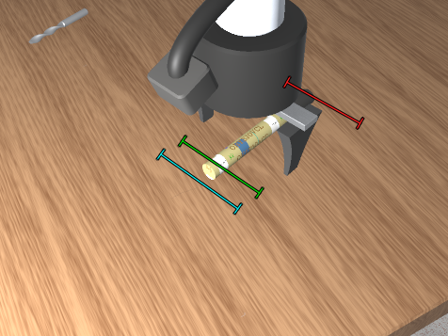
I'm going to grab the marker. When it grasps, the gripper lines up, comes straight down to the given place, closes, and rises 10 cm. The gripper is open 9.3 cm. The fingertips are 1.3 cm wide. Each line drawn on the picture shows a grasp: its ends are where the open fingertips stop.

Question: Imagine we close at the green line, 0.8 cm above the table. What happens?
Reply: It's held firmly, and lifts cleanly.
